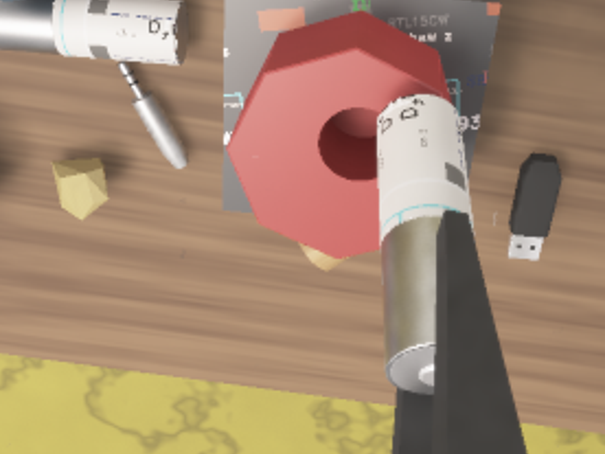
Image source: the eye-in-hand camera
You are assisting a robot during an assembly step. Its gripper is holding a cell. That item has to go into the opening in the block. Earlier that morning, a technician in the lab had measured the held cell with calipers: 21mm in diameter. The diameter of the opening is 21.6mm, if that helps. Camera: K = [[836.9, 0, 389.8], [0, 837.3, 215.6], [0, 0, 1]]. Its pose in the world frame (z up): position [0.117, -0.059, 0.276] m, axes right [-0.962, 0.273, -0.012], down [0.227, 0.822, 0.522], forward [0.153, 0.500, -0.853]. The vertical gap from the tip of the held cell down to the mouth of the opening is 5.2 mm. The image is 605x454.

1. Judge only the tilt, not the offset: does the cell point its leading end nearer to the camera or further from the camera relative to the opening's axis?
nearer

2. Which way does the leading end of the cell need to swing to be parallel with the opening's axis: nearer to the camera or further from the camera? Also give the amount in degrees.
further, 18.7°

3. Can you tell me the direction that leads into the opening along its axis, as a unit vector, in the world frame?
[0.00, 0.00, -1.00]

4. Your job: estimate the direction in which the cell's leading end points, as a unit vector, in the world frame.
[-0.04, -0.32, -0.95]

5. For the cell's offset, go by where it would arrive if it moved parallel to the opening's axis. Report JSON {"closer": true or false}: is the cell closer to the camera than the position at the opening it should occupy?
{"closer": true}

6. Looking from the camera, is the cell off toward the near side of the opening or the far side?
Near side

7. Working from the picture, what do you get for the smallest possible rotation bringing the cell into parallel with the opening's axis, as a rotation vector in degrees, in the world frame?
[19, -3, 0]

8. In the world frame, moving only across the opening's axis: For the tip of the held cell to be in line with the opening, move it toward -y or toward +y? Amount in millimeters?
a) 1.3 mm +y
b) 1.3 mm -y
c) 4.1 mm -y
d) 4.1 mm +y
d
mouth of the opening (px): (359, 145)
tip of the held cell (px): (418, 124)
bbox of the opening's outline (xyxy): [318, 107, 400, 181]
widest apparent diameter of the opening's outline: 82 px
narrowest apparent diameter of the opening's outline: 73 px
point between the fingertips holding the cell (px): (431, 285)
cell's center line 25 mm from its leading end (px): (424, 199)
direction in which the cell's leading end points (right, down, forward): [-0.03, -0.77, 0.64]
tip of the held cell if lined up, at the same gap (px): (358, 154)
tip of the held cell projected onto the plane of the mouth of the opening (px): (417, 115)
